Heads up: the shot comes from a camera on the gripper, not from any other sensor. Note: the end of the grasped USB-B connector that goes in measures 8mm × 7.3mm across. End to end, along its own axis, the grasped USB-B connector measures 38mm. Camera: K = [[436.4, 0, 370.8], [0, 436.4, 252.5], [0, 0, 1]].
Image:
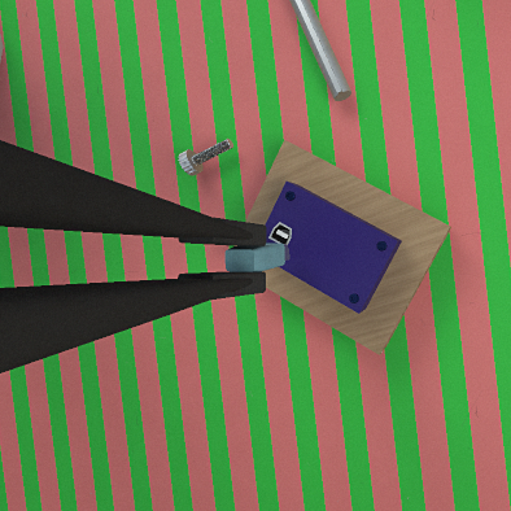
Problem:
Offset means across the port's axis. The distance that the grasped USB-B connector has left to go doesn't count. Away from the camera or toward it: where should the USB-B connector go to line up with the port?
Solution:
Away from it
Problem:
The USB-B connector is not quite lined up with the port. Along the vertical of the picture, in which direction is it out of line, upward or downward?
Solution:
Downward
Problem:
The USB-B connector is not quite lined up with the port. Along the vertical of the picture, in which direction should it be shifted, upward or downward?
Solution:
Upward
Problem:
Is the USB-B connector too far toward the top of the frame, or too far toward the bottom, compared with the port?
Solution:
Too far toward the bottom
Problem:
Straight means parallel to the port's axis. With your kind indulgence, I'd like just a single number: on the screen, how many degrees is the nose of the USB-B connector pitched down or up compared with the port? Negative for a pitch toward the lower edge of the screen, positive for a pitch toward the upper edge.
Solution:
+3°
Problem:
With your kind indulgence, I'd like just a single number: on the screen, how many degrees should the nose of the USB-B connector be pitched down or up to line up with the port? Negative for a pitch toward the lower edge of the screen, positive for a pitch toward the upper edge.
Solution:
-3°
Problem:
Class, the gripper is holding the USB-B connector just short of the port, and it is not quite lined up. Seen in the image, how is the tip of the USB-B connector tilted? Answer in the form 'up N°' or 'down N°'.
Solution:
up 3°
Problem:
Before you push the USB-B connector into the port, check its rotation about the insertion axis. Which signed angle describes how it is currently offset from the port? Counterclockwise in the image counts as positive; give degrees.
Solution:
+28°
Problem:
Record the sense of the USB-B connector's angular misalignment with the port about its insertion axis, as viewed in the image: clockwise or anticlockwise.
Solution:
anticlockwise
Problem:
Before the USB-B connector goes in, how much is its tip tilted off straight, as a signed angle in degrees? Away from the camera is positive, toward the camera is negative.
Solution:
-2°
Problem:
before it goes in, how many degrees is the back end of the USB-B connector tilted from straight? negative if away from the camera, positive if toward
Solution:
-2°
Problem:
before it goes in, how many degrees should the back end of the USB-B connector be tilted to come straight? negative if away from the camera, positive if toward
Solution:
+2°
